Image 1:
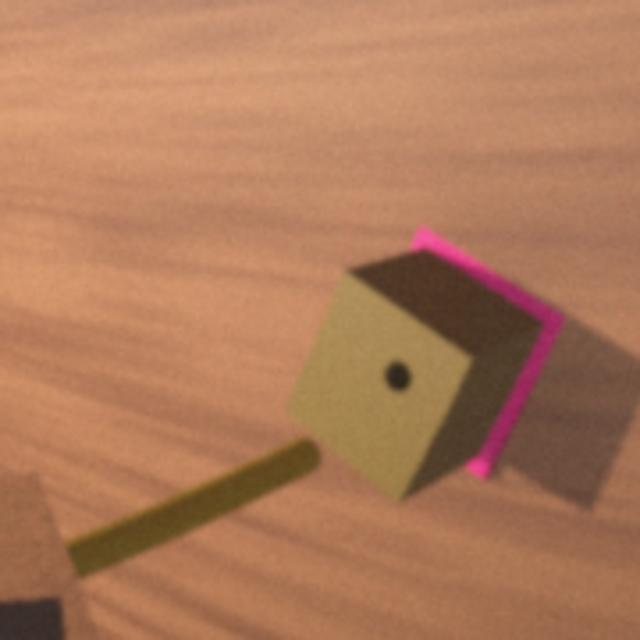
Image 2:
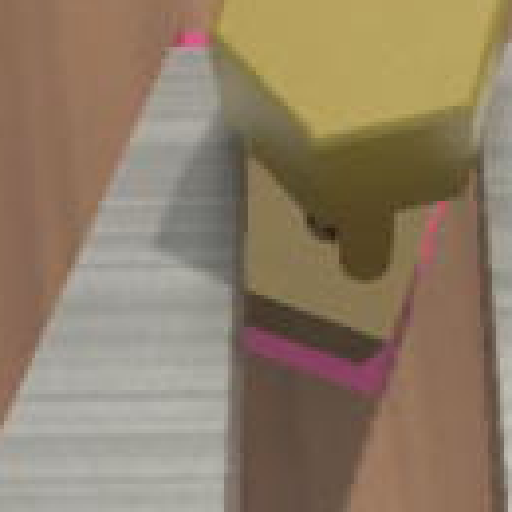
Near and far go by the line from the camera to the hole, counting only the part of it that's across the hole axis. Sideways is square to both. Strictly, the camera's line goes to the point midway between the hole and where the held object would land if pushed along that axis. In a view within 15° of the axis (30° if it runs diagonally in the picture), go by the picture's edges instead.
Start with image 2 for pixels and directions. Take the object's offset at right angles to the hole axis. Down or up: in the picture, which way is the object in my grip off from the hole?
down

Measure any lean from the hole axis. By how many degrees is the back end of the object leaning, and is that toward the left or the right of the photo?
7°, toward the left.

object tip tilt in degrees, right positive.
7

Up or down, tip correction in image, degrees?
Up 4°

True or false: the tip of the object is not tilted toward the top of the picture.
True

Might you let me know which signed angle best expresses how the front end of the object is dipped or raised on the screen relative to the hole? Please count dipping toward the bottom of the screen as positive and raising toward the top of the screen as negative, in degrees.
+4°
